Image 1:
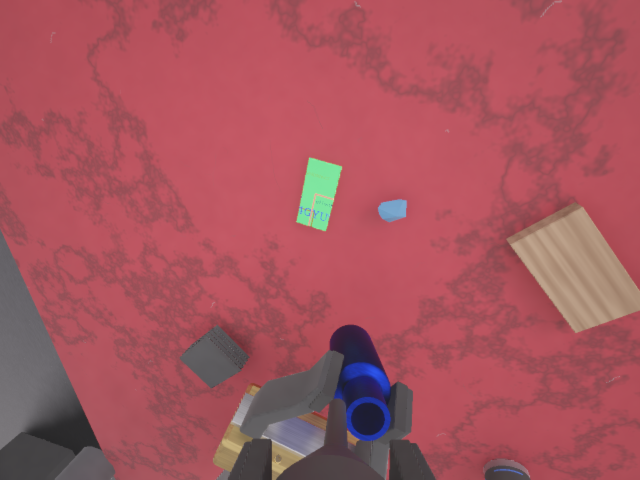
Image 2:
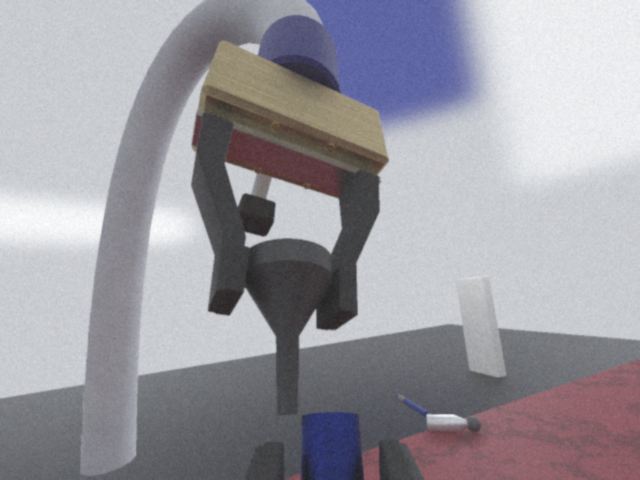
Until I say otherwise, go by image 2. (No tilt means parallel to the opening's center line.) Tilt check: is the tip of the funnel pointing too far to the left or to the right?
right
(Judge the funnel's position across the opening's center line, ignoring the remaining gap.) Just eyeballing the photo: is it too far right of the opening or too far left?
It's too far left.
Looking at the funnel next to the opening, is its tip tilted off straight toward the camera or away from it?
Its tip is tilted off away from the camera.
